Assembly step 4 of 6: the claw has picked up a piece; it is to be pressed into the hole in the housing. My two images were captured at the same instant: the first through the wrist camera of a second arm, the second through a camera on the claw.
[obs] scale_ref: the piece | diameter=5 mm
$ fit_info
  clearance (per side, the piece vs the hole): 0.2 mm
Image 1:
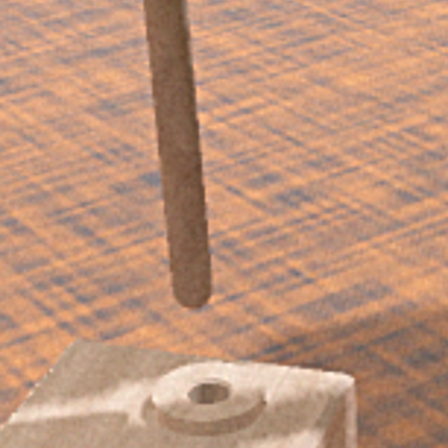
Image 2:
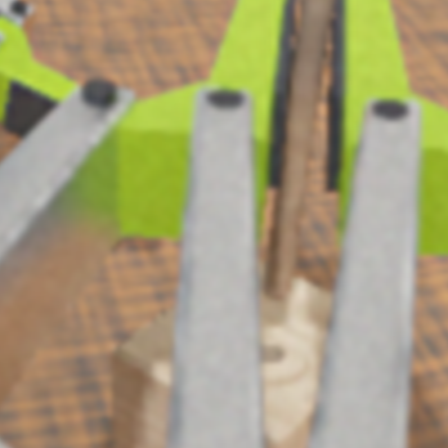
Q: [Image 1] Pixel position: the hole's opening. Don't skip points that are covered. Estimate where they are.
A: (208, 390)

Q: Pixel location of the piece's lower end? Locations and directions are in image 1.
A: (194, 306)

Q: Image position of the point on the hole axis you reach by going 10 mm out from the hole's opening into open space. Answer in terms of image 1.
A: (203, 321)

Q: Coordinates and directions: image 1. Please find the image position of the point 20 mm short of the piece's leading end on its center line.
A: (179, 150)

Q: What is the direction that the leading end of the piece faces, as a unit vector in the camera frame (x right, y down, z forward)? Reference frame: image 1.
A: [0.08, 0.86, 0.50]

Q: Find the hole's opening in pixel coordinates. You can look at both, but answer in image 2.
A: (270, 351)

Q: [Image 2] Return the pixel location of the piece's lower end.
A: (274, 296)

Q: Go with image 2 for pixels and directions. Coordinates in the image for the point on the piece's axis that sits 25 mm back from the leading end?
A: (292, 177)

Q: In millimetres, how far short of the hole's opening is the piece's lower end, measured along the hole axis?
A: 12.0 mm

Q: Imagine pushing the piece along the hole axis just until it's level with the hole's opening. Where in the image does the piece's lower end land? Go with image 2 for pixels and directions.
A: (272, 348)

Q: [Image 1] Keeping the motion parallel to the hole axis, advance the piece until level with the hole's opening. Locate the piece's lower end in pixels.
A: (200, 390)

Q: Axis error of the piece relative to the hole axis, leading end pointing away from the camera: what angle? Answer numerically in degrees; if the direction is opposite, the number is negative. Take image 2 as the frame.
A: 0

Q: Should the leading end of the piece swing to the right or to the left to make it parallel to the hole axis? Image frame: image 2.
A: right

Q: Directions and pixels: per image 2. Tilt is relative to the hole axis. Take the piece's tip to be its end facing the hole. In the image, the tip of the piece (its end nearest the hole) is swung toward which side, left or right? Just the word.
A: left

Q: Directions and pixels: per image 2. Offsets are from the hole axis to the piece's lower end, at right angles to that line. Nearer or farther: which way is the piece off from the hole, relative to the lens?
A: Farther

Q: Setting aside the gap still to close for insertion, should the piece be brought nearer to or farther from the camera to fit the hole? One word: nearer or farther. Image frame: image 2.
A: nearer

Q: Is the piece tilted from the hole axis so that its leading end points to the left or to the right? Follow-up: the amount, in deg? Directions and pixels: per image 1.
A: 1° right
